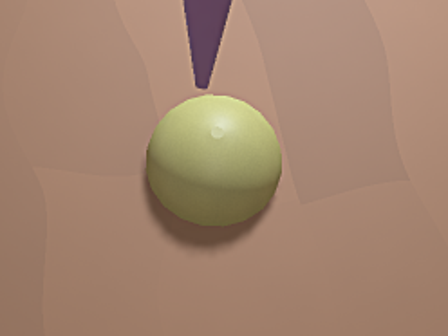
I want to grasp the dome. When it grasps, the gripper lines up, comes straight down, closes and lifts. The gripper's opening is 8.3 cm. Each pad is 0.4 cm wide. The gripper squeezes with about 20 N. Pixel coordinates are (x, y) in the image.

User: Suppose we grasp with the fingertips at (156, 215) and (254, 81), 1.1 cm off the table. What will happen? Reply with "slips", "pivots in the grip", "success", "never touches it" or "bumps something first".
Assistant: success
